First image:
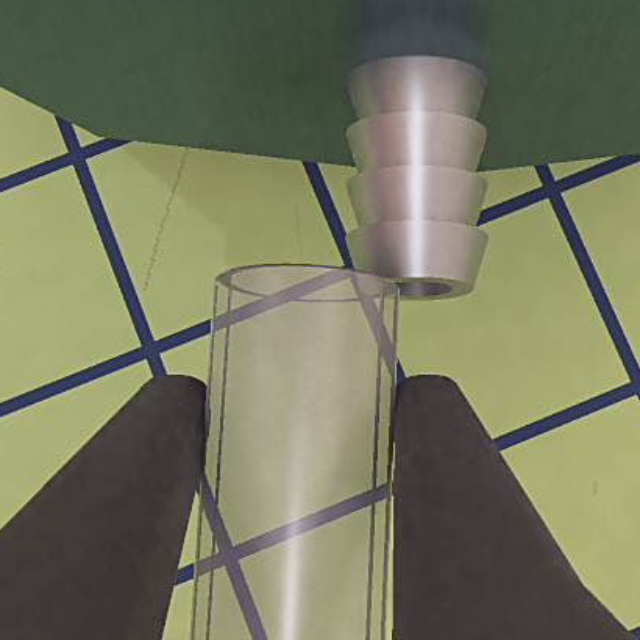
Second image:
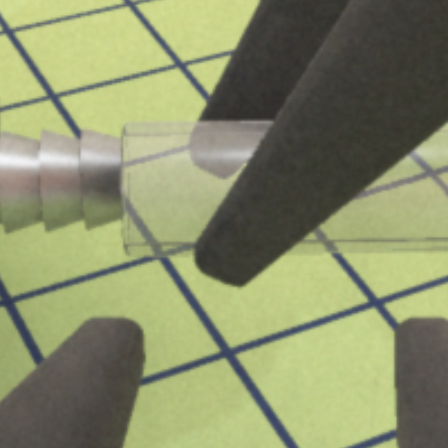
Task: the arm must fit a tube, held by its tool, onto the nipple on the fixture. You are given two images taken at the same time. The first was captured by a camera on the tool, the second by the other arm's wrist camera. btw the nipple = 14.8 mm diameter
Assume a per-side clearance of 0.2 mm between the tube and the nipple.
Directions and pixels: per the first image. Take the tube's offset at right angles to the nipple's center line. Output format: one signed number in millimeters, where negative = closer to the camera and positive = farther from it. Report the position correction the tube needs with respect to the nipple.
6
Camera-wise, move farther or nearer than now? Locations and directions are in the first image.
Farther
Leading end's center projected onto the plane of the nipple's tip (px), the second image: [119, 189]
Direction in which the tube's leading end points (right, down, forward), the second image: [-1.00, 0.01, -0.09]
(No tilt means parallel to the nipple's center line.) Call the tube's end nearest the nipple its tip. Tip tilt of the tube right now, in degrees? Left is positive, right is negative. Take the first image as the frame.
-2°
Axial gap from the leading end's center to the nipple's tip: 1 mm
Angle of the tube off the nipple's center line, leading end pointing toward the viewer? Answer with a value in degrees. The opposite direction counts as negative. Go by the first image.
0
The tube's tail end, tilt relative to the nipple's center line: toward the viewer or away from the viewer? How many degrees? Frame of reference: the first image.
0°
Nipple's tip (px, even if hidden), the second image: [122, 178]
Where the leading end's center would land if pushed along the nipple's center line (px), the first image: [307, 276]
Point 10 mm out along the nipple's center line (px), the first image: [417, 386]
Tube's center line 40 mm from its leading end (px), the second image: [418, 185]
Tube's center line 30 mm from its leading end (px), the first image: [290, 595]
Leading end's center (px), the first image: [307, 283]
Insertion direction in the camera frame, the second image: [-0.99, 0.04, -0.12]
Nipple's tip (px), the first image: [417, 289]
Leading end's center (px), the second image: [125, 189]
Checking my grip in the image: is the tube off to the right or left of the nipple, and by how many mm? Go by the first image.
Left, 11 mm
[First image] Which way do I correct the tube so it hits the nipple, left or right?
right
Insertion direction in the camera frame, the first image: [0.00, -0.97, 0.23]
